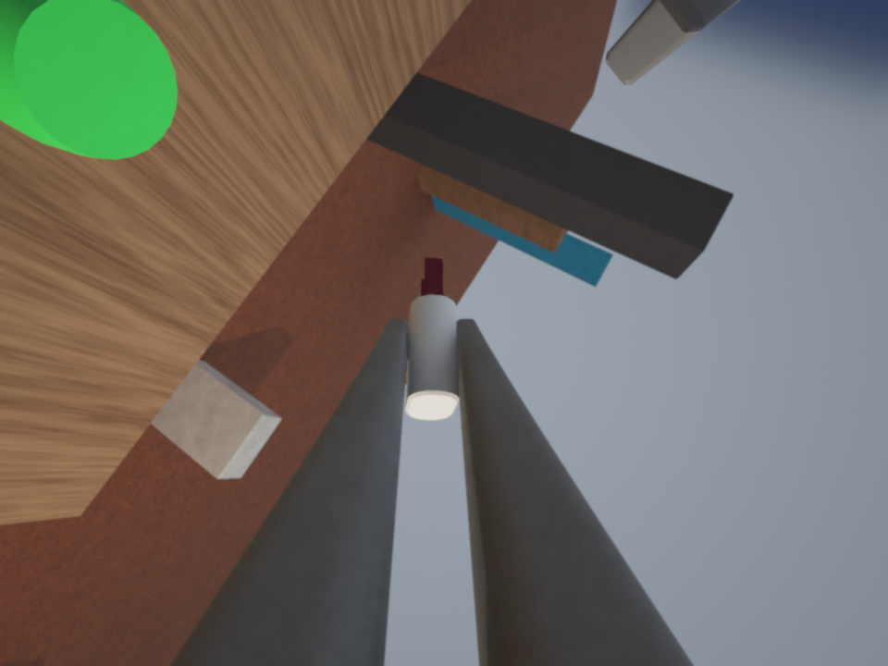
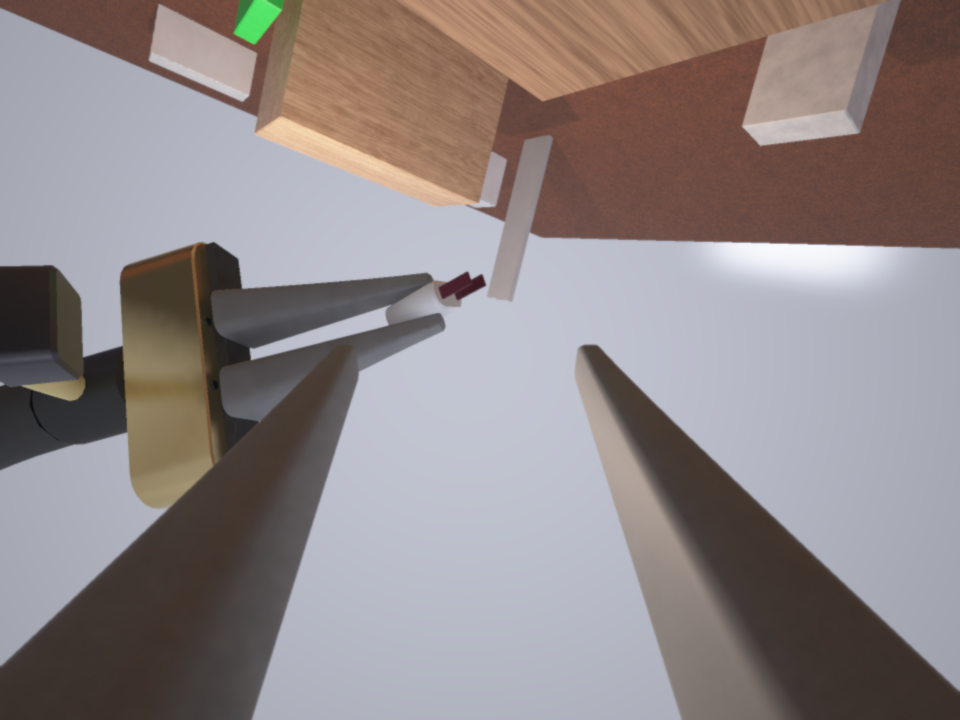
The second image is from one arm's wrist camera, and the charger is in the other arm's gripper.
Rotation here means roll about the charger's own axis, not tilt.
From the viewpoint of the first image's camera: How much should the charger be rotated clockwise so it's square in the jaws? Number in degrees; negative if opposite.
-7
